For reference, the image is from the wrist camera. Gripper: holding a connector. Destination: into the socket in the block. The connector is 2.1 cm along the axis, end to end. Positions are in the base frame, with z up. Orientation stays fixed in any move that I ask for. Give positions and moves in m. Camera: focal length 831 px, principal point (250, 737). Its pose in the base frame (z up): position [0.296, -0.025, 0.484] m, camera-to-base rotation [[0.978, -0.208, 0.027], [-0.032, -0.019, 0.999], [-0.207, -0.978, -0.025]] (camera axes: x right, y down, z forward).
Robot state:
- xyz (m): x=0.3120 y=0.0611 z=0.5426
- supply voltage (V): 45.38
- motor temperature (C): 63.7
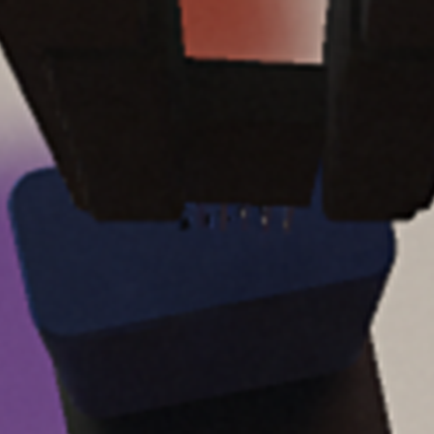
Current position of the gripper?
x=0.3120 y=0.0611 z=0.5426
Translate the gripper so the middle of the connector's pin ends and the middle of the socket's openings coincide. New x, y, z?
x=0.3104 y=0.0658 z=0.5472
